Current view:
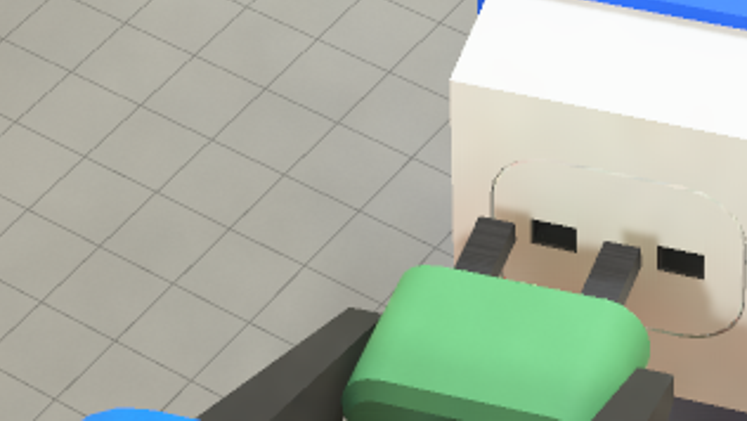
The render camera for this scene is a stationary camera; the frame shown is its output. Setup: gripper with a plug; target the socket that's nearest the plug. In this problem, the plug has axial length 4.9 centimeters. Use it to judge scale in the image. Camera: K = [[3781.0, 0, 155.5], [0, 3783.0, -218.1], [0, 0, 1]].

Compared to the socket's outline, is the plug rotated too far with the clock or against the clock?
against
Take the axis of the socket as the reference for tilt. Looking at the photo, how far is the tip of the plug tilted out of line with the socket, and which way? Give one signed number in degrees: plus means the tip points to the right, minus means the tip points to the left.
2°
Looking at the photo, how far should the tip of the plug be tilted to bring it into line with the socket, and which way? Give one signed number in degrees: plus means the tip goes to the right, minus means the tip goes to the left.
-2°
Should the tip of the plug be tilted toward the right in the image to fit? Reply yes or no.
no
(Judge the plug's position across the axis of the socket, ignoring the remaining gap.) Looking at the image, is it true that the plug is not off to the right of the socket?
Yes
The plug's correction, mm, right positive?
9 mm
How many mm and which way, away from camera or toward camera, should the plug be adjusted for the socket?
5 mm away from the camera.
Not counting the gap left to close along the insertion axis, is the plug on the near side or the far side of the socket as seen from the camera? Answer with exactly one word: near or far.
near
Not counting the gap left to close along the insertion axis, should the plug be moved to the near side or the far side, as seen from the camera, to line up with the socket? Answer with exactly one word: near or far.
far
